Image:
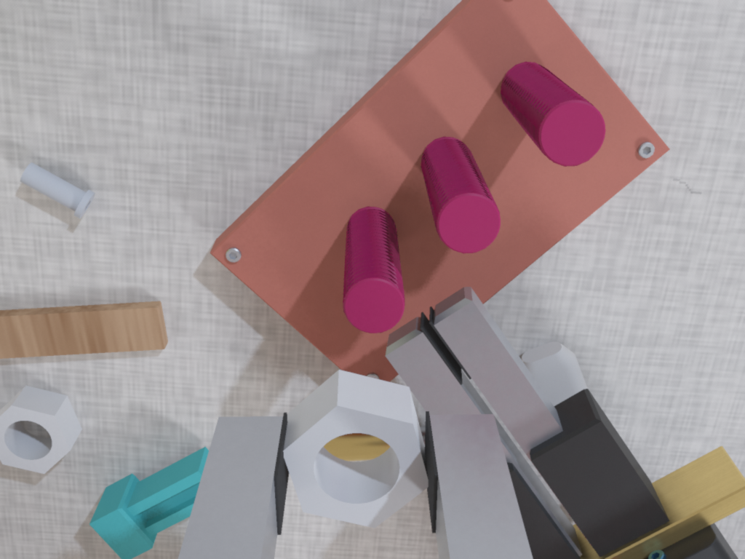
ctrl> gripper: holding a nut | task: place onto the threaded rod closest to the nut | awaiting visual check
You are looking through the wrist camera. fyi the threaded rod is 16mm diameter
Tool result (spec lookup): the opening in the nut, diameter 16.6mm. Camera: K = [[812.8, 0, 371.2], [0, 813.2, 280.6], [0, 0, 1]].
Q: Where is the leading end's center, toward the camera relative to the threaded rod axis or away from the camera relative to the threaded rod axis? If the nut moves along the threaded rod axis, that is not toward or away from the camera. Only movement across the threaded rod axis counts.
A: Away
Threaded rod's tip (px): [374, 306]
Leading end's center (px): [357, 429]
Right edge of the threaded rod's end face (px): [402, 306]
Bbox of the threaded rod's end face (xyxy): [345, 280, 402, 332]
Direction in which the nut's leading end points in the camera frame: [-0.01, -0.40, 0.92]
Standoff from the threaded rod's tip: 41.7 mm
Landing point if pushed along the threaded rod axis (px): [357, 336]
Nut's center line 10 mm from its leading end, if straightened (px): [356, 457]
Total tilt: 0 degrees
